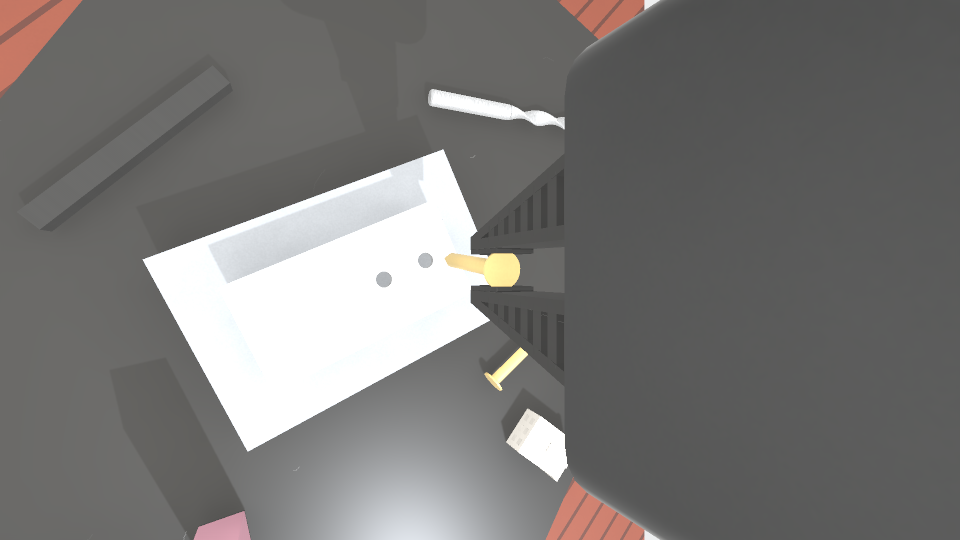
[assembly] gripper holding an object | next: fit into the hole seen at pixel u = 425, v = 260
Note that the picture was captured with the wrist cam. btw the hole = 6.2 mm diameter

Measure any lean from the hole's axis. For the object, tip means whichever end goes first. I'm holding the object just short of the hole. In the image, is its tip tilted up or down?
Up
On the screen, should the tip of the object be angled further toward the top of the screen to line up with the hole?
No
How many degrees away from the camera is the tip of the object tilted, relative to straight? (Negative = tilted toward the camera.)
-1.7°
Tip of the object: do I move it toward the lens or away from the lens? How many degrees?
Away from the lens, 1.7°
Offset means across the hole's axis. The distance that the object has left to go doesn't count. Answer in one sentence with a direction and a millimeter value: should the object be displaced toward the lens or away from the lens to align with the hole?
It should be displaced 8 mm toward the lens.
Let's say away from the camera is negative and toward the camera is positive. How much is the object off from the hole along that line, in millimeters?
-8 mm
